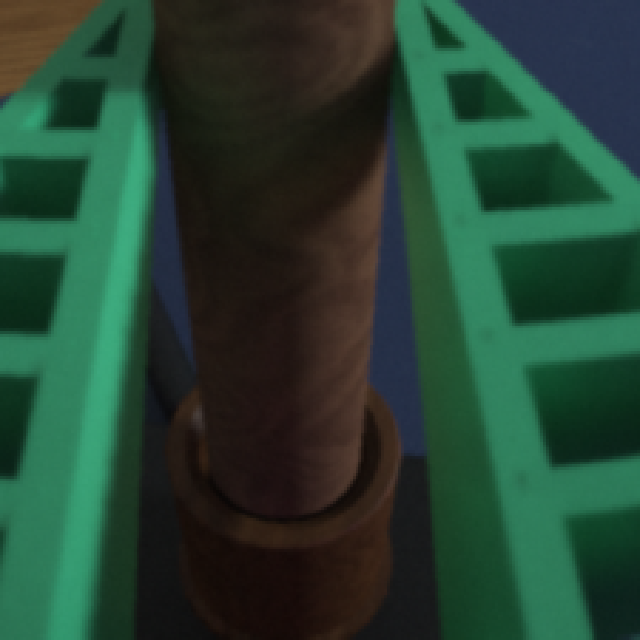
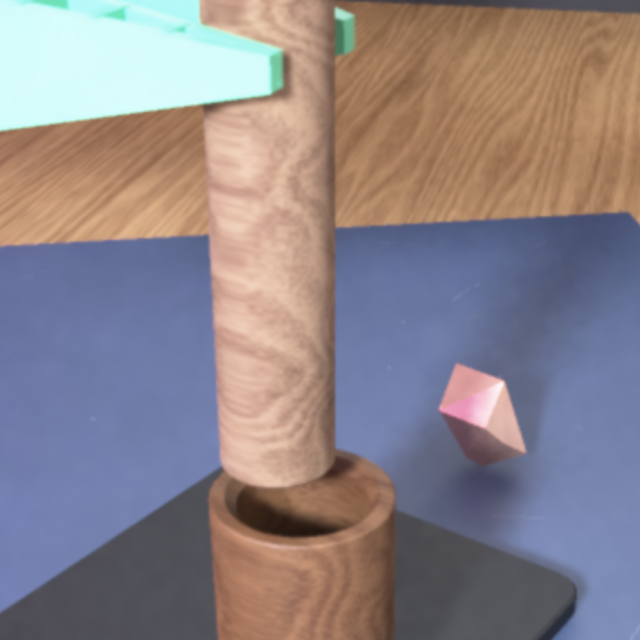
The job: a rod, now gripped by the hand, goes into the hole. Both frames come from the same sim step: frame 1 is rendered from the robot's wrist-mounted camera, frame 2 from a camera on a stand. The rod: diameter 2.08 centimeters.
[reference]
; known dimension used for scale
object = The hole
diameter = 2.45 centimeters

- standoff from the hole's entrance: 5.7 mm
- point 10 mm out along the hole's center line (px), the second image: (301, 445)
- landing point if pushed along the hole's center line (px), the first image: (284, 473)
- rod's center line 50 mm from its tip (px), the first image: (279, 235)
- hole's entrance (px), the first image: (282, 445)
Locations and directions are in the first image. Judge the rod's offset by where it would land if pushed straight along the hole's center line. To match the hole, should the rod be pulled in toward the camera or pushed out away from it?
Pushed out
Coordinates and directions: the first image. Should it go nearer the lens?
No
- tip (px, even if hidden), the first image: (283, 455)
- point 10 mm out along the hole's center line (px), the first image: (282, 413)
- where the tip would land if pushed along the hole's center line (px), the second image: (279, 487)
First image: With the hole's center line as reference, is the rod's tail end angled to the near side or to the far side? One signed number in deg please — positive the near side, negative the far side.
-0.7
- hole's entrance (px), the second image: (302, 492)
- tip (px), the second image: (278, 460)
